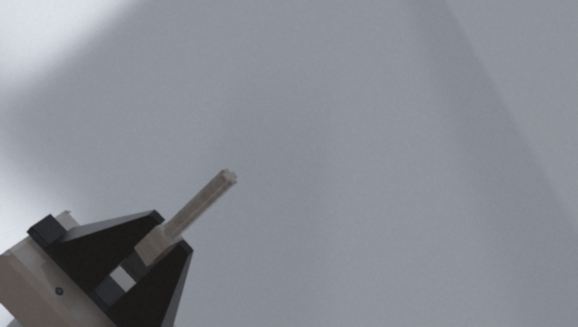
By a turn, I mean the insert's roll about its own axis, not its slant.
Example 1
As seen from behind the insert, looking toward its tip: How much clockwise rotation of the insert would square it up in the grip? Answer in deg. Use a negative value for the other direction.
14
